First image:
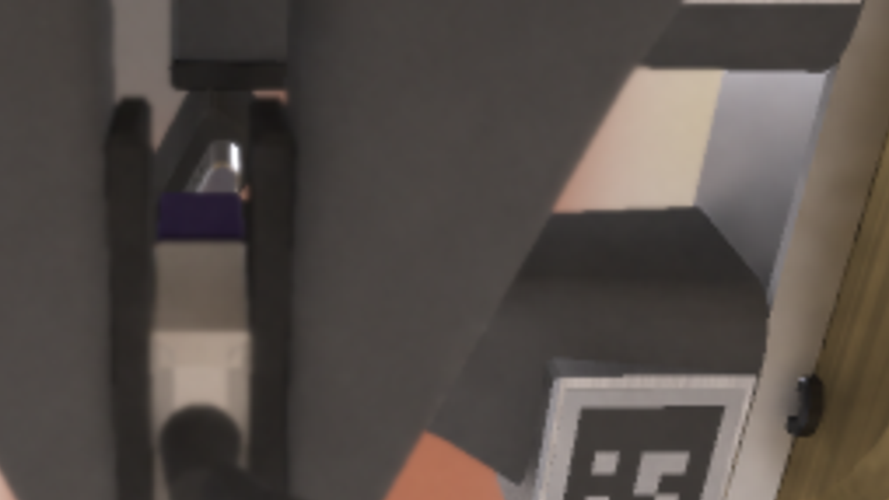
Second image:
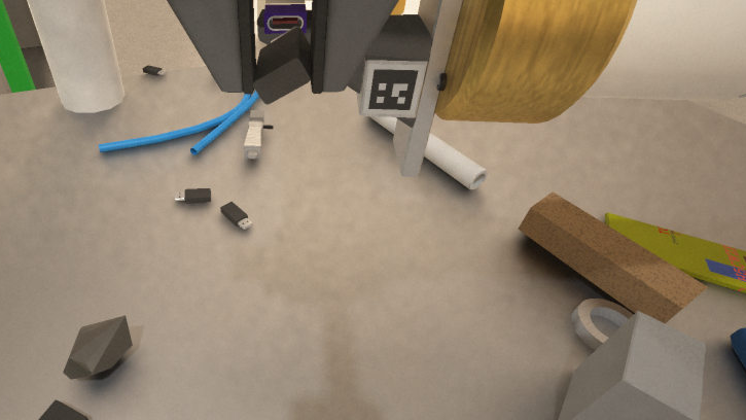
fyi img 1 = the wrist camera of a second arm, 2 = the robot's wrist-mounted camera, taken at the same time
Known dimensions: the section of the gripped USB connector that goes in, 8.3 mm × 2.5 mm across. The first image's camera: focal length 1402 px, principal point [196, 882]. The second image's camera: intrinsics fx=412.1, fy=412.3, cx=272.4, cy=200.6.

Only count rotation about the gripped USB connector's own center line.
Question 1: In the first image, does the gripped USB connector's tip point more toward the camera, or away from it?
Toward
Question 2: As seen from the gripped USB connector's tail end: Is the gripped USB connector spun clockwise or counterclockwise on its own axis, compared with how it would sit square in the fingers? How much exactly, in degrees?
31° counterclockwise
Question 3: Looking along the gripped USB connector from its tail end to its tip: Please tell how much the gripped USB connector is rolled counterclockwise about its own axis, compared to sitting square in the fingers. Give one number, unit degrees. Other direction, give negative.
31
